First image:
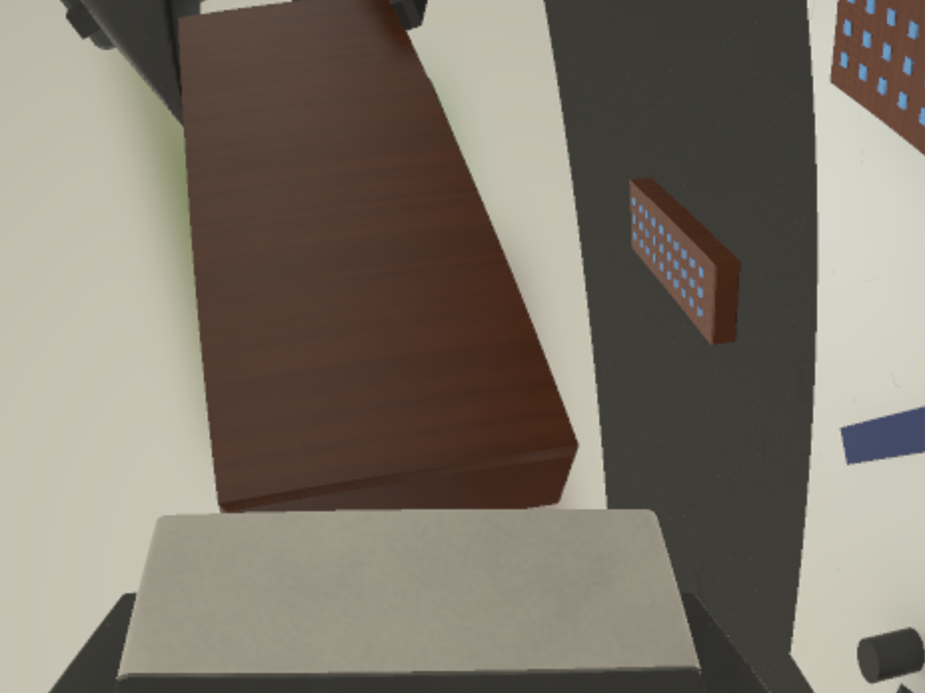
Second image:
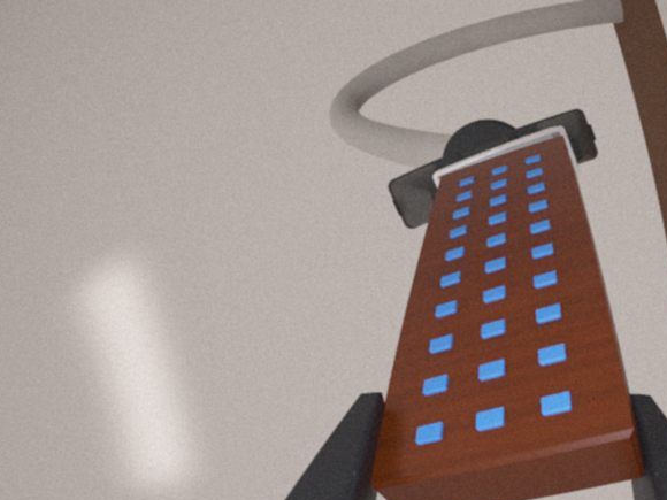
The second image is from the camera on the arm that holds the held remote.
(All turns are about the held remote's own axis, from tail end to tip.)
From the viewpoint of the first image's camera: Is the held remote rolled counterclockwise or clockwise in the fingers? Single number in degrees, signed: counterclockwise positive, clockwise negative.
-21

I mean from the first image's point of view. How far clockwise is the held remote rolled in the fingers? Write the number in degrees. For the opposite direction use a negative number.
21

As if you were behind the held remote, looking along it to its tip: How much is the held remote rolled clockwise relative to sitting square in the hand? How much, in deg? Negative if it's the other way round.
-21

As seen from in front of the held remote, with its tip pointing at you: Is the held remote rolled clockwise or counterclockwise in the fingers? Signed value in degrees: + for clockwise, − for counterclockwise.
21
